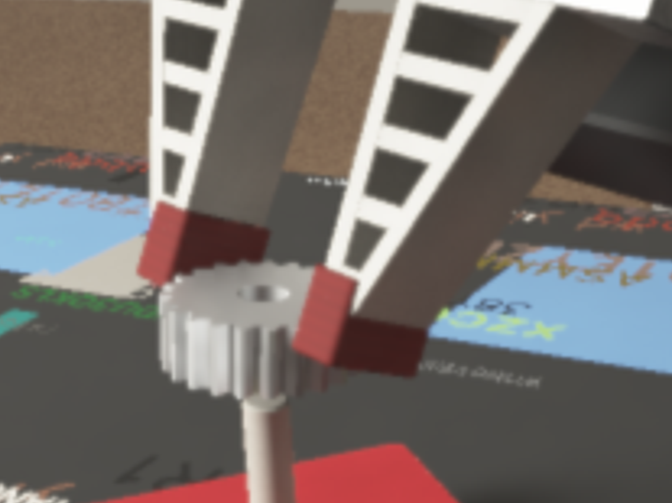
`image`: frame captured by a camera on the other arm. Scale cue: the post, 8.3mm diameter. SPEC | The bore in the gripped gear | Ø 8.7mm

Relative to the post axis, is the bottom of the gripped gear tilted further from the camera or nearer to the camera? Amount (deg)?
0 degrees

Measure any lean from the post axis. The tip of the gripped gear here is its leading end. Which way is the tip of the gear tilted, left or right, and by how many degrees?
Left, 4 degrees

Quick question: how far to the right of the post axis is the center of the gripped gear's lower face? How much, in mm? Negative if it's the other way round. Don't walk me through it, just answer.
0
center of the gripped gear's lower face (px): (262,359)
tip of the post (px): (265,399)
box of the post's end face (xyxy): [245, 391, 285, 408]
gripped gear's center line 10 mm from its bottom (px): (263,305)
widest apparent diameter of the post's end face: 40 px
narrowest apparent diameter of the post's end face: 16 px
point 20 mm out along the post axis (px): (257,292)
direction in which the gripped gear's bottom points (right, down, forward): [-0.04, 0.94, 0.34]
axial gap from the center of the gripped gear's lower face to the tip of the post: 8 mm
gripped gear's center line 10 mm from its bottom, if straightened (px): (258,305)
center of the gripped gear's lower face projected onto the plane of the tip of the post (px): (265,399)
